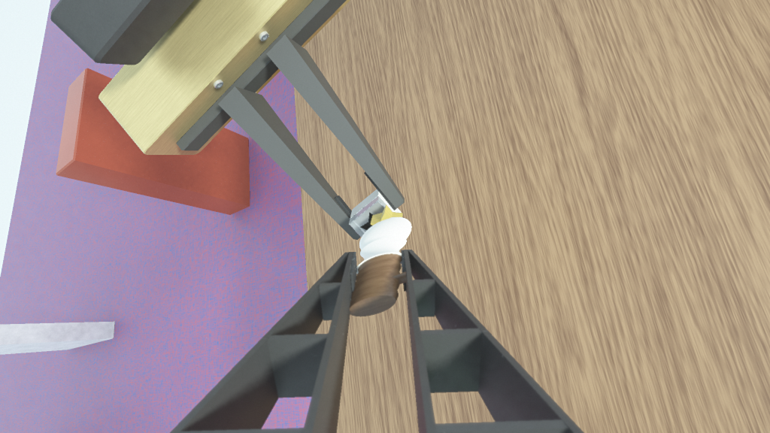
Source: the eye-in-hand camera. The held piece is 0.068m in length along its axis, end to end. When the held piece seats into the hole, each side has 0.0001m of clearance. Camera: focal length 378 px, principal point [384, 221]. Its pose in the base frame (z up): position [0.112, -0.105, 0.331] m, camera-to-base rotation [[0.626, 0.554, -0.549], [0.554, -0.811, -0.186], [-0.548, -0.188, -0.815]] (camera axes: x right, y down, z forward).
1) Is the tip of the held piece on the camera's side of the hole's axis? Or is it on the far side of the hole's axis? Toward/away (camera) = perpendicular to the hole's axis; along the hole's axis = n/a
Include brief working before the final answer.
Tip at [388, 218], hole at [375, 226]
Gap along the axis ≈ 1.9 mm
Pushed straight in, it lands at [388, 216]
Its miss has a component of 9.5 px towards the camera
Scale that way ≈ 1.81 px/mm
Offset = 9.5 / 1.81 = 5.2 mm
So: camera's side
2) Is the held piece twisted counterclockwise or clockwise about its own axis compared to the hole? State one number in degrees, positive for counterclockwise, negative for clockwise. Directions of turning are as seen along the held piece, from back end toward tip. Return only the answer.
-16
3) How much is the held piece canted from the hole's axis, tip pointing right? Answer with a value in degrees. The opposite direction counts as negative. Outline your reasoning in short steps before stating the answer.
Tip at [388, 218]
50 mm back along its center line: [377, 276]
If it were straight, that would be at [389, 265]
The difference has a component of 12.0 px left
At about 2.59 px/mm, that's 12.0 / 2.59 = 4.6 mm
Its back end leans asin(4.6 / 50) = 5° that way, so its tip points right
So: 5
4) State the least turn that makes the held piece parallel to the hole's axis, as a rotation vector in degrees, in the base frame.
[-5, 1, 6]
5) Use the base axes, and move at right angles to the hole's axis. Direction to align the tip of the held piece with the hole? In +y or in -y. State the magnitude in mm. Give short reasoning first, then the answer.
Move right ≈ -6.3 mm, along [0.63, 0.54, -0.56]
Move away from the camera ≈ 5.3 mm, along [0.30, -0.83, -0.47]
y: -6.3 × 0.54 + 5.3 × -0.83 = -7.8 mm
So: 7.8 mm -y
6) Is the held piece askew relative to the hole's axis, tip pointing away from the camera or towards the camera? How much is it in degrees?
6 degrees towards
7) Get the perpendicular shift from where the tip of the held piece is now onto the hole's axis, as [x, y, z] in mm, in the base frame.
[-2.4, -7.8, 1.0]
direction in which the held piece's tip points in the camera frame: [0.09, -0.46, 0.88]
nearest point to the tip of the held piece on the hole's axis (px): [375, 227]
